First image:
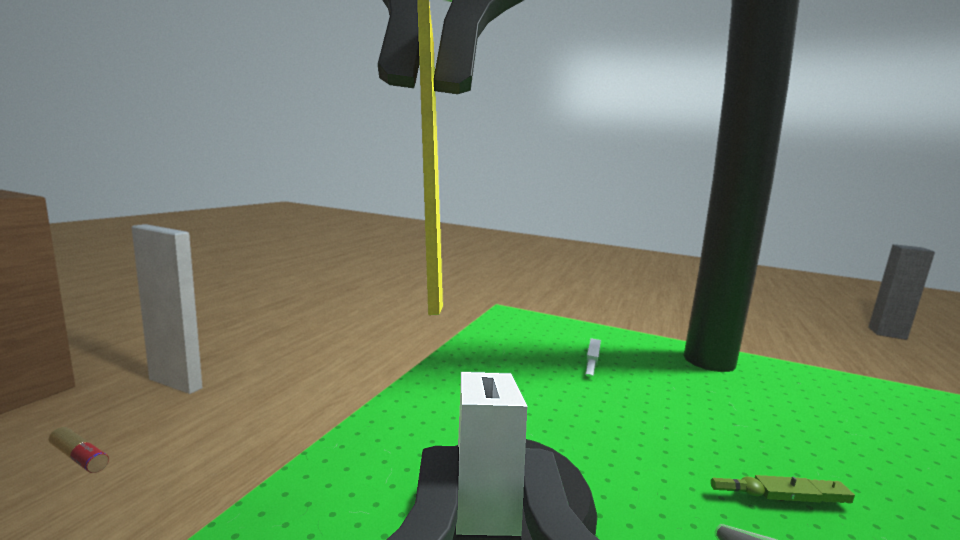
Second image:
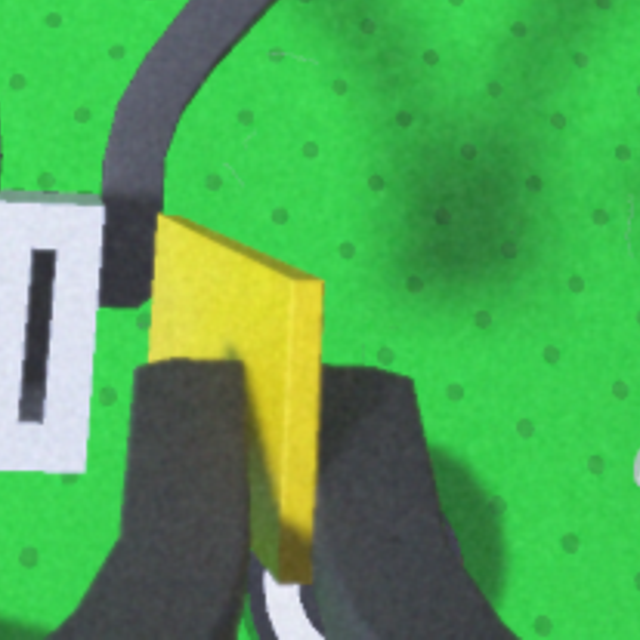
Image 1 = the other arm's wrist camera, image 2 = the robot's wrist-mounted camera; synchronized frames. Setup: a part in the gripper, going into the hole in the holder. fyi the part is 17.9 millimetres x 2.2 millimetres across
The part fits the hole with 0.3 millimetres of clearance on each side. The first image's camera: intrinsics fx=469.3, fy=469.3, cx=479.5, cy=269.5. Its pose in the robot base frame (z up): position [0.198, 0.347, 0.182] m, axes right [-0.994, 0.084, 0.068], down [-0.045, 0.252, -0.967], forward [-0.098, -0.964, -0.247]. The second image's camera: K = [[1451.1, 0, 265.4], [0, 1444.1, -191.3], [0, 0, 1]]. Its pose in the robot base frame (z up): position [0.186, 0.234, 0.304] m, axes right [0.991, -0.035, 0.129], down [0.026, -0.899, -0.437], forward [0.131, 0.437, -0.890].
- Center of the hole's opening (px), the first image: (489, 386)
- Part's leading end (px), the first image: (436, 310)
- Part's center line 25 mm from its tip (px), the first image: (432, 191)
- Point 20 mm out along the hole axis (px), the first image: (494, 297)
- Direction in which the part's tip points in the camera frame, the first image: [0.03, 1.00, 0.01]
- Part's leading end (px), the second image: (162, 305)
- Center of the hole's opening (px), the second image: (37, 335)
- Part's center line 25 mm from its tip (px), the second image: (204, 342)
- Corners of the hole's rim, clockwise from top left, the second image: (31, 248), (57, 249), (43, 423), (17, 423)
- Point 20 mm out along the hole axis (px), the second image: (33, 366)
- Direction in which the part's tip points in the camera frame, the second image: [-0.21, 0.20, 0.96]
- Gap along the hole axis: 17.0 mm
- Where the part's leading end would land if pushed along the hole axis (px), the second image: (152, 285)
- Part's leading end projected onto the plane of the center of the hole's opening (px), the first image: (432, 391)
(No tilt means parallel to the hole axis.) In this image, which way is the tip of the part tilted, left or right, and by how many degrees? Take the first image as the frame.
Right, 5 degrees
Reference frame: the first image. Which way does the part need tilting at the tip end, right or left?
Left
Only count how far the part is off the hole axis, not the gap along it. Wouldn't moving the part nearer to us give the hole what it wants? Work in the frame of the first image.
No
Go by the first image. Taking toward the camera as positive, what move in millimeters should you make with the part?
-6.0 mm
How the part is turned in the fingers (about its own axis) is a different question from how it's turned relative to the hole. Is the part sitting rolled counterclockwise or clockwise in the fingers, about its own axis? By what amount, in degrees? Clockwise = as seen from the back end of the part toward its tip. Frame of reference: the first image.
0°
